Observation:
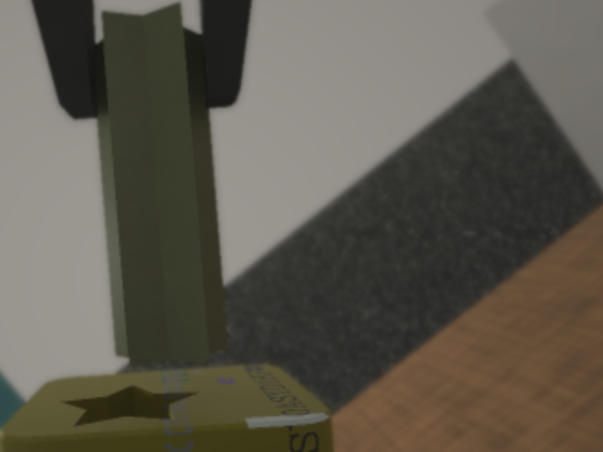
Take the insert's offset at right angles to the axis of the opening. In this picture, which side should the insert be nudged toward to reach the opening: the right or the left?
It should be nudged toward the left.
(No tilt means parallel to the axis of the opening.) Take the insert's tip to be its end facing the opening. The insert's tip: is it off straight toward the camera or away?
Toward, by 2°.
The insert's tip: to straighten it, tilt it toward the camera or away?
Away, by 2°.
